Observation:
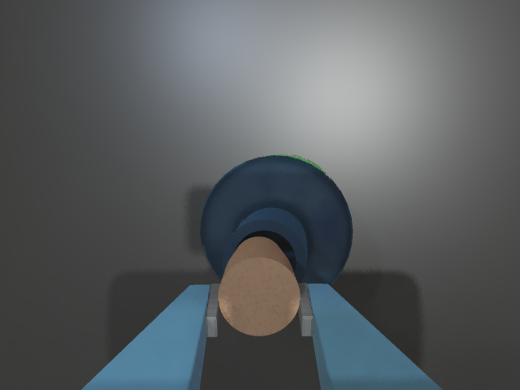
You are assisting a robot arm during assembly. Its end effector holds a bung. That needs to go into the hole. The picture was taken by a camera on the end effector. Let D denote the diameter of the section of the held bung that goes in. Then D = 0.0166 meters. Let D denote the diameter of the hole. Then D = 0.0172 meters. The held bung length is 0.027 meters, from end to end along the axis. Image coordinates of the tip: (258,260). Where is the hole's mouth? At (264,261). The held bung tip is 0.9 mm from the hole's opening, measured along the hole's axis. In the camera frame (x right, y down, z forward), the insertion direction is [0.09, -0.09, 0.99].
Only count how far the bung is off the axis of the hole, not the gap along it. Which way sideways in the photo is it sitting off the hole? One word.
left
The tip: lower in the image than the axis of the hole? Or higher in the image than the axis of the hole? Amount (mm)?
higher, 0.4 mm
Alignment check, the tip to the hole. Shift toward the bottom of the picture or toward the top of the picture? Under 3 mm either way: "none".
none
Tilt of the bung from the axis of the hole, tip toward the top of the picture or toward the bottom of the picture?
up
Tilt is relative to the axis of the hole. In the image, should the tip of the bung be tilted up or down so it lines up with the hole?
down
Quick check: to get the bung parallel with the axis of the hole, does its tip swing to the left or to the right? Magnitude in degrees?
right, 5.7°
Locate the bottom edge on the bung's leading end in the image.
(258,284)
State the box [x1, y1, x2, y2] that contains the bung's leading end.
[233, 236, 283, 284]
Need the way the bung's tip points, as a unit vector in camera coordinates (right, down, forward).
[-0.01, -0.15, 0.99]
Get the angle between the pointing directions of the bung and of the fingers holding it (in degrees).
10.3°
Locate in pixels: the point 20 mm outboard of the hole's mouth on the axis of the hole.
(257,281)
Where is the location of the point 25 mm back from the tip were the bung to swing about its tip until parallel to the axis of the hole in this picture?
(247,286)
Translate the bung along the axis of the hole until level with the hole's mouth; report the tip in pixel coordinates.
(259,260)
